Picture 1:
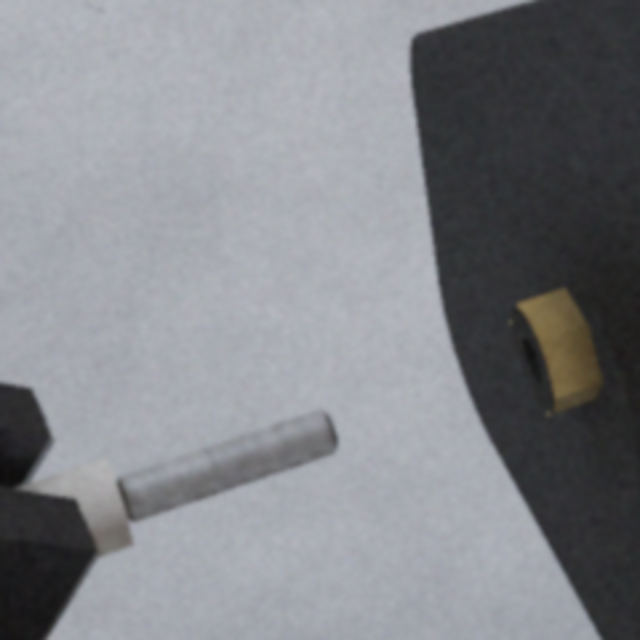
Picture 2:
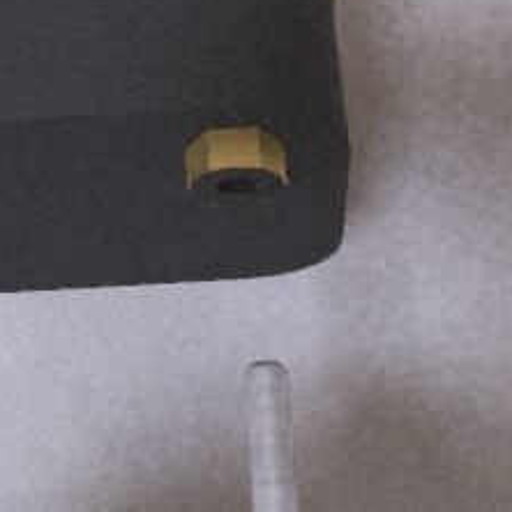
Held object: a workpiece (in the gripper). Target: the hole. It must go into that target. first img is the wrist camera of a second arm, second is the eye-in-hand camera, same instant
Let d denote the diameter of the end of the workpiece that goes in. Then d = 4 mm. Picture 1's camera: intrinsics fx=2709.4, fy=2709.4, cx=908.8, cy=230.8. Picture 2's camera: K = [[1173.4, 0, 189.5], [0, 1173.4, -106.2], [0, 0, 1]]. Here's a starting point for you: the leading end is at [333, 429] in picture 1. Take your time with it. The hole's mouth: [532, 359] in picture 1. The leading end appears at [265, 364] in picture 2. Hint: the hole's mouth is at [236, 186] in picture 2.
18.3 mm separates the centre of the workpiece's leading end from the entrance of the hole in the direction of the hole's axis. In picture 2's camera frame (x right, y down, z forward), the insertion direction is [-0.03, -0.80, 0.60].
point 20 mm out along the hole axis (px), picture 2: [249, 389]
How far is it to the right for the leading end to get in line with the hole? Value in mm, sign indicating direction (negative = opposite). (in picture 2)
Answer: -1.7
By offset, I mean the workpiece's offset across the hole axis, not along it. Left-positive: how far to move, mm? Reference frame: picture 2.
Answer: 1.7 mm
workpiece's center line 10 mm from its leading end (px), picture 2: [274, 482]
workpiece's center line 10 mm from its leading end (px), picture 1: [215, 469]
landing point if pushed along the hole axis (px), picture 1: [538, 359]
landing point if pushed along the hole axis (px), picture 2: [252, 179]
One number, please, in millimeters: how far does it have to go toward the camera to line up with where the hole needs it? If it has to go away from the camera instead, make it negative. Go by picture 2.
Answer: -1.5 mm
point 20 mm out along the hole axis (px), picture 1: [309, 435]
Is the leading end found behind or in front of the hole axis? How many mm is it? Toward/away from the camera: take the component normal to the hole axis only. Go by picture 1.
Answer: 2.3 mm in front
